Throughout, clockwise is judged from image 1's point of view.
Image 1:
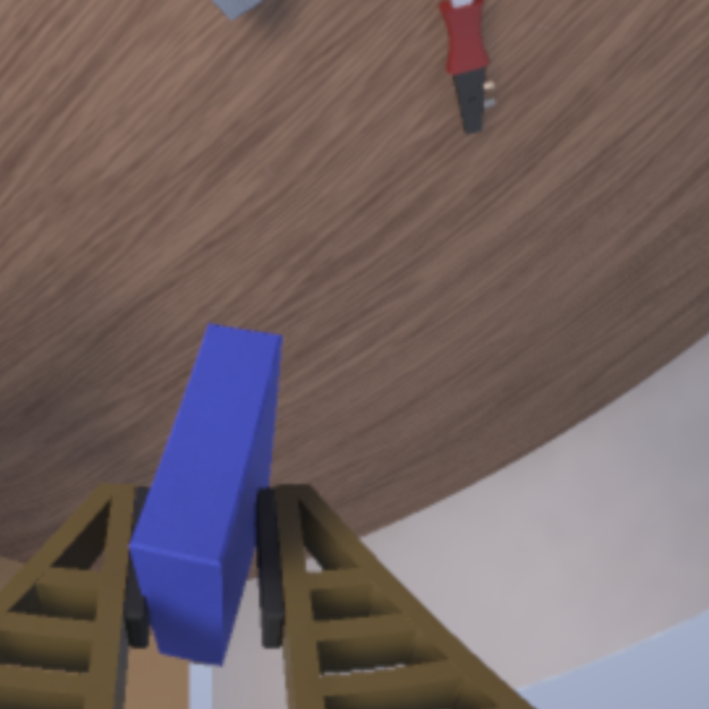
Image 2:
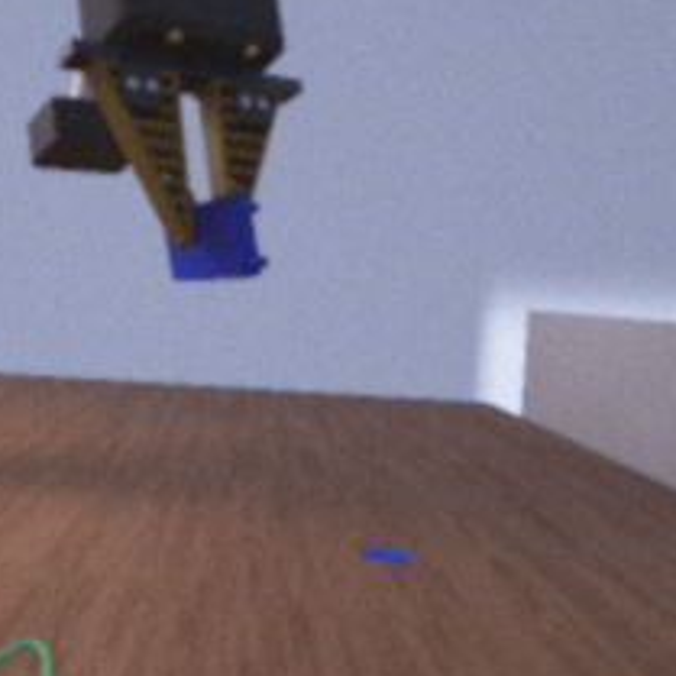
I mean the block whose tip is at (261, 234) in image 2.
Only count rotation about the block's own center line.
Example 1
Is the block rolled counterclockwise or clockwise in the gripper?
clockwise
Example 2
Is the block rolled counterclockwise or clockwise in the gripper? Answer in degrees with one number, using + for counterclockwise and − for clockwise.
-13.9
